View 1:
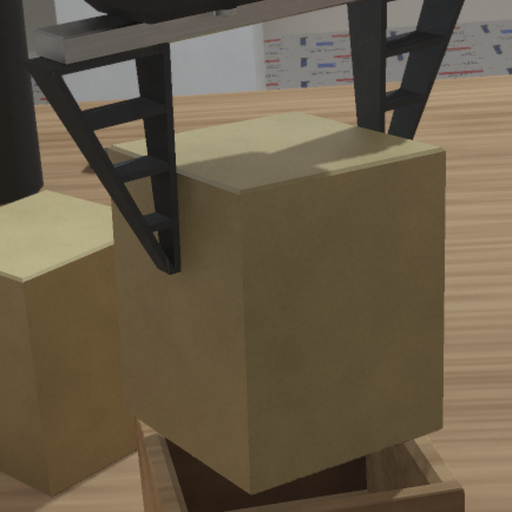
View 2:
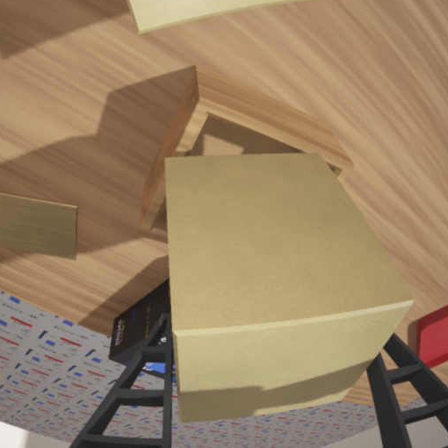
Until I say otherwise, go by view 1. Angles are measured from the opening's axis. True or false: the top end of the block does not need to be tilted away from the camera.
True

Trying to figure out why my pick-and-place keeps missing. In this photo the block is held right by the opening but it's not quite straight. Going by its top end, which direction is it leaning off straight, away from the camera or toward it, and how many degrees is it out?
Away from the camera, 4°

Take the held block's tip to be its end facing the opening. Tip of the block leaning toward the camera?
Yes

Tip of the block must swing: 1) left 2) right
2

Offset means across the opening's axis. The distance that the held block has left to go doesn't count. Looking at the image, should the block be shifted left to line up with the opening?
No

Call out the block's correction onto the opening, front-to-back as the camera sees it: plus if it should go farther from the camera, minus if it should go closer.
+2.8 mm

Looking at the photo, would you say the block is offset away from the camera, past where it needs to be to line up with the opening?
No

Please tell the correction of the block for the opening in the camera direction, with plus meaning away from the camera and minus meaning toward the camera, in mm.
+2.8 mm

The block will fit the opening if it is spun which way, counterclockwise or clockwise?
clockwise
